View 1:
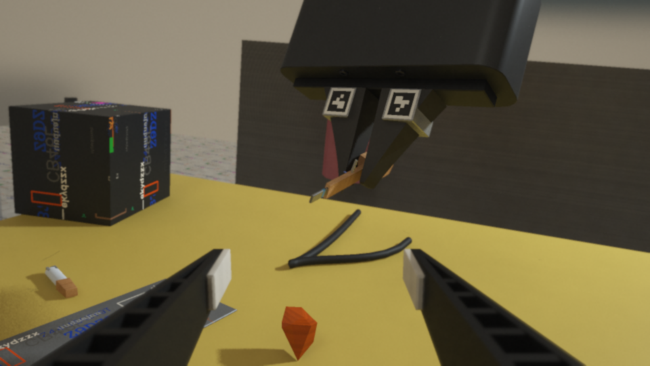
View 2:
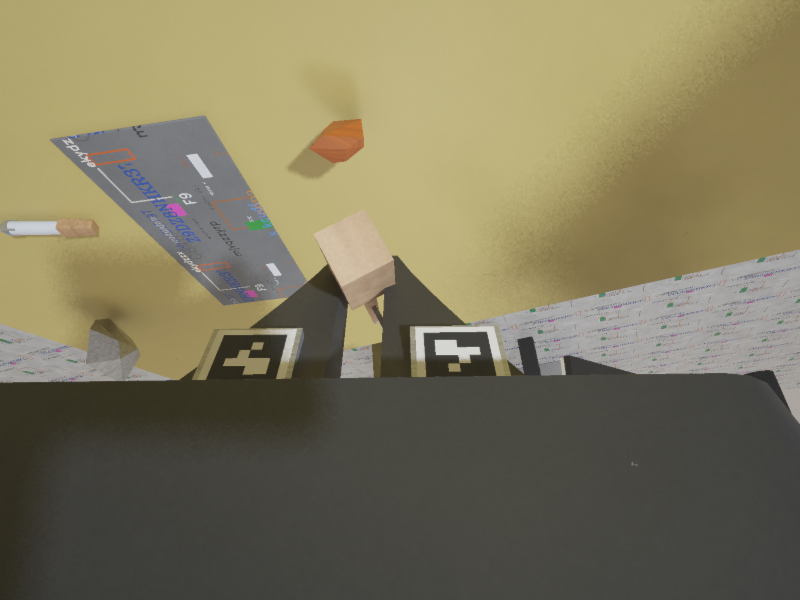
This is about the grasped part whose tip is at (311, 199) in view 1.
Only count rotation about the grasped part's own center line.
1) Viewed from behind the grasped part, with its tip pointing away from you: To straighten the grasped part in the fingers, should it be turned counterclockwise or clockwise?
Clockwise
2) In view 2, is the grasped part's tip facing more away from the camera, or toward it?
Away
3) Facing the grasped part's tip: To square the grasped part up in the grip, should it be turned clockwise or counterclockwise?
Counterclockwise
